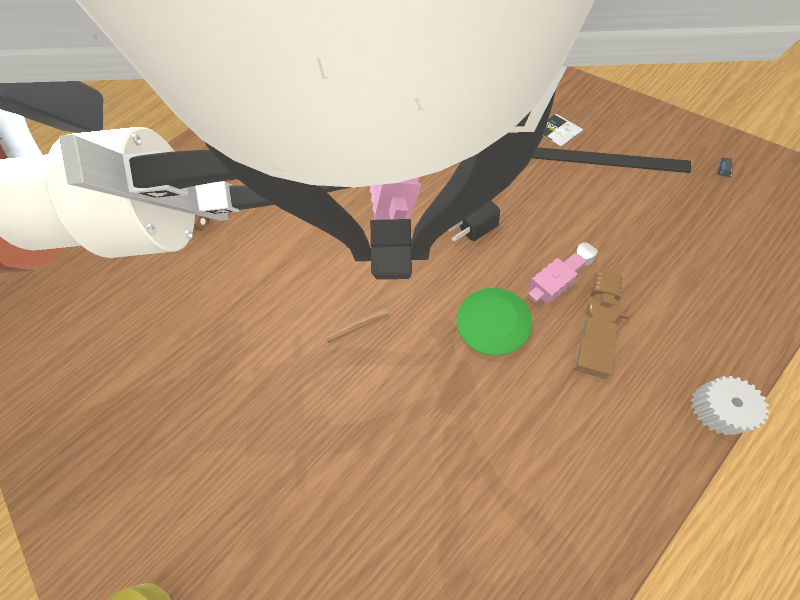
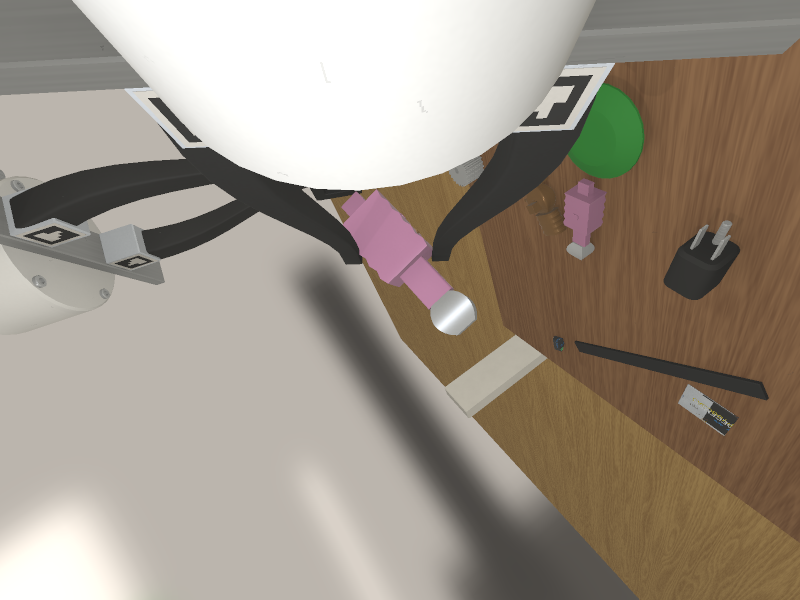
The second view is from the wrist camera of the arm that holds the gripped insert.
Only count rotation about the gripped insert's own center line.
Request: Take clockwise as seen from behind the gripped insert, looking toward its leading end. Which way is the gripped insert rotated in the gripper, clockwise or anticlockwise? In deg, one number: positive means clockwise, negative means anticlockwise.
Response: -18
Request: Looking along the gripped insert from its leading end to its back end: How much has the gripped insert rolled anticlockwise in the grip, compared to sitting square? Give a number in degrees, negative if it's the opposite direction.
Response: -18
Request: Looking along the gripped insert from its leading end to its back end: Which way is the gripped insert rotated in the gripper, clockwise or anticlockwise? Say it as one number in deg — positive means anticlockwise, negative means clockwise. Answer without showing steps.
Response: -18
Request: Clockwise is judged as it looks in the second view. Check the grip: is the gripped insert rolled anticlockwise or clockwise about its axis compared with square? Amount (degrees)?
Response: anticlockwise, 18°
